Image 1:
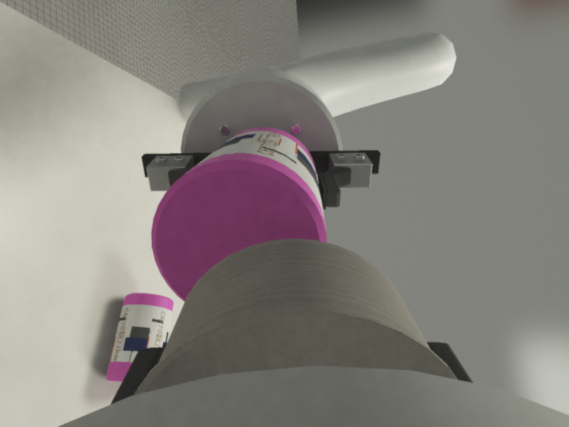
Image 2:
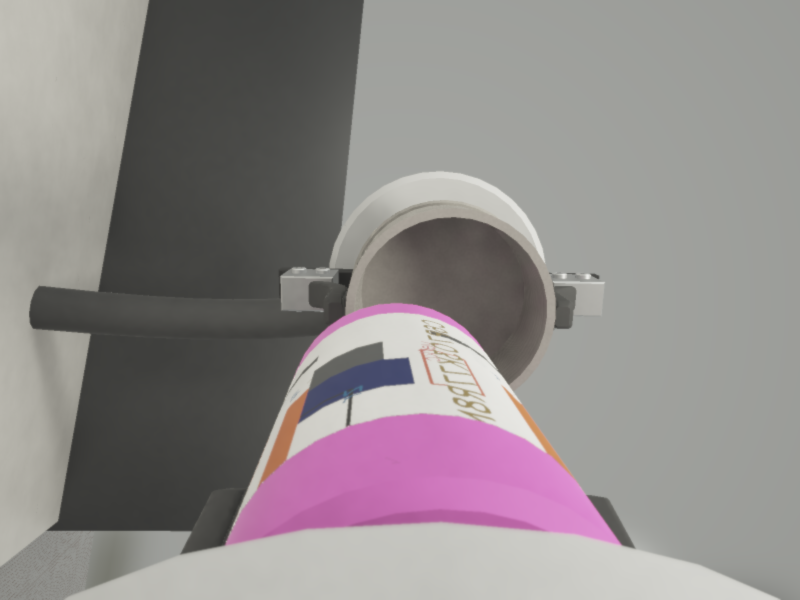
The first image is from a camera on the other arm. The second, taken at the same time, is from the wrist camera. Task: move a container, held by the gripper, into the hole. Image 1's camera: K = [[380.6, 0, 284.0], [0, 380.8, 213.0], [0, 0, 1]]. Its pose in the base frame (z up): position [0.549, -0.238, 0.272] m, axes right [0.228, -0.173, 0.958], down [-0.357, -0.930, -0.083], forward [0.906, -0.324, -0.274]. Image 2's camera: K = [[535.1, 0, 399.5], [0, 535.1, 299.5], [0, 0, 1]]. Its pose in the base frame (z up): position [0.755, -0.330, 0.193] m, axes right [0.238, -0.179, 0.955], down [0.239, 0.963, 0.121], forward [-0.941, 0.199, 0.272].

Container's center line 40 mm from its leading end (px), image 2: (405, 490)
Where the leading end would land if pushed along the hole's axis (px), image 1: (229, 283)
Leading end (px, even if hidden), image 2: (394, 400)

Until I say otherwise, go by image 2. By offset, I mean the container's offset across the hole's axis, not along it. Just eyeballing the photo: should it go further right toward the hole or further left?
It should go further right.

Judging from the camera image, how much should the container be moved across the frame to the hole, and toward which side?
17 mm toward the right
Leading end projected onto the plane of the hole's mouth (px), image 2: (395, 375)
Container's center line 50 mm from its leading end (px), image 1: (257, 198)
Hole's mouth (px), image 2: (450, 314)
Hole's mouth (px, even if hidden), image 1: (293, 346)
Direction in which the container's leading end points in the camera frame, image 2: [-0.05, -0.20, 0.98]
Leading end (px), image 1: (237, 250)

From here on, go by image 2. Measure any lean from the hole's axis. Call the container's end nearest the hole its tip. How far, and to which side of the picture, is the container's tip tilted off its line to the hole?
3° to the left
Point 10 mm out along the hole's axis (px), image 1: (291, 321)

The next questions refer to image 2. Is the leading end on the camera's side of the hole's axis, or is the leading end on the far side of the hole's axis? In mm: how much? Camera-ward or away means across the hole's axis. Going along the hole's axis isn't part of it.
Far side, 15 mm

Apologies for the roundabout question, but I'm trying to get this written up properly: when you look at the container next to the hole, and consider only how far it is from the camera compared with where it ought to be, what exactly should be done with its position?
Move it closer to the camera

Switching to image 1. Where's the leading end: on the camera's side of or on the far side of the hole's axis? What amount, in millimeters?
Camera's side, 16 mm

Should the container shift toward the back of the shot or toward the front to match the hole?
Toward the back
